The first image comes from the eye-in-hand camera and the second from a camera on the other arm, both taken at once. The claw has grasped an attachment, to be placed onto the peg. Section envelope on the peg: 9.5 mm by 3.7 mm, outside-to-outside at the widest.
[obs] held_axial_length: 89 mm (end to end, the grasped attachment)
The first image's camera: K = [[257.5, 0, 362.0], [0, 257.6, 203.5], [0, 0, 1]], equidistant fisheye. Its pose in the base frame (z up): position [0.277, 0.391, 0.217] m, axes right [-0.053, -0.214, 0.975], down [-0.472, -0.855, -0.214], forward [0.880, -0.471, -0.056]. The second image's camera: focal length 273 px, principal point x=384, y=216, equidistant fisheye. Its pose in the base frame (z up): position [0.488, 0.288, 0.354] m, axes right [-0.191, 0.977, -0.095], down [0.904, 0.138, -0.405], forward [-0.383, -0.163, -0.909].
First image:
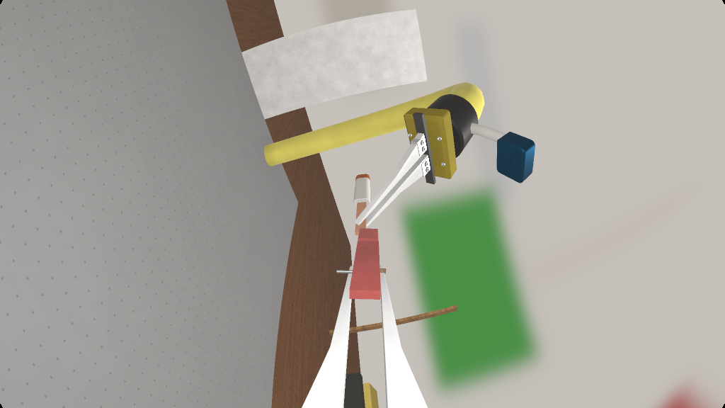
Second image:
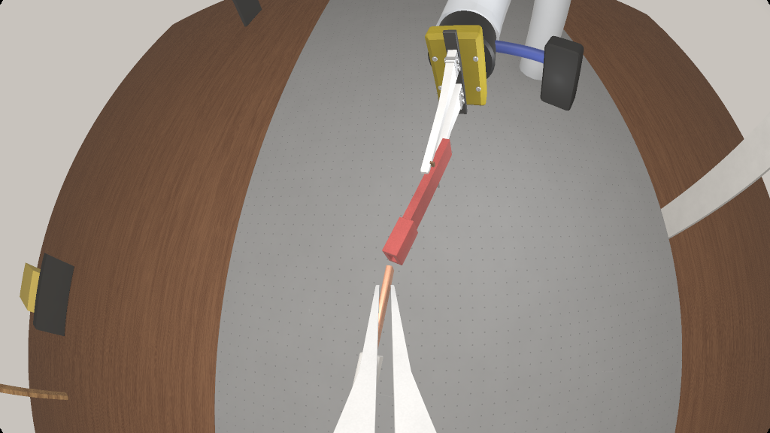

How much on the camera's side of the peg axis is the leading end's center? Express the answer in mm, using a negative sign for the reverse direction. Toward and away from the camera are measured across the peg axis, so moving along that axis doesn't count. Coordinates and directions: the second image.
7.1
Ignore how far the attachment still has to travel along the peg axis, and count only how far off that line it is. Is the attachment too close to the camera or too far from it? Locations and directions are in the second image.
Too close
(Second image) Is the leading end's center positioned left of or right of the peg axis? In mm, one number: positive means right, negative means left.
0.1
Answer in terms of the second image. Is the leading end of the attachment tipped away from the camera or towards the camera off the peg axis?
Away
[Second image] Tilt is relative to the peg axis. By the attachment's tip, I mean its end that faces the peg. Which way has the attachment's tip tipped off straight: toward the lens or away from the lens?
Away from the lens, by 4°.
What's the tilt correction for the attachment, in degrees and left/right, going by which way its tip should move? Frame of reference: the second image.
15° right
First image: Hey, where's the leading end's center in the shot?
x=368, y=233
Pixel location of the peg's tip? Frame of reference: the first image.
x=360, y=233
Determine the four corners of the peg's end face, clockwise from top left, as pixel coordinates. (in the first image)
x=354, y=232, x=366, y=231, x=366, y=234, x=355, y=235
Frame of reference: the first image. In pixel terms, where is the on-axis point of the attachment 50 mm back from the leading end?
x=367, y=260
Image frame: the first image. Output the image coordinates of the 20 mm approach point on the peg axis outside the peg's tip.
x=360, y=248
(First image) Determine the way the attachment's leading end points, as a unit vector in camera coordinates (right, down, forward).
[0.04, -0.24, 0.97]
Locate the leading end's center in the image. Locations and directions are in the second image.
x=392, y=258
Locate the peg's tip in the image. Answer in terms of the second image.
x=390, y=267
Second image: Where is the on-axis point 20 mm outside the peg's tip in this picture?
x=396, y=237
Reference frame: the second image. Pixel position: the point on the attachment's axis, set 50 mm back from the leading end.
x=426, y=189
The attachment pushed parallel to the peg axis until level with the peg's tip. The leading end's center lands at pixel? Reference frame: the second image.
x=391, y=264
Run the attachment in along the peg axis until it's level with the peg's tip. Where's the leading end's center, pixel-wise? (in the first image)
x=368, y=231
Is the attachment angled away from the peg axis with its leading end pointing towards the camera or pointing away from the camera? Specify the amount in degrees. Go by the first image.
Away, 15°
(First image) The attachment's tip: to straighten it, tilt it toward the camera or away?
Toward, by 15°.
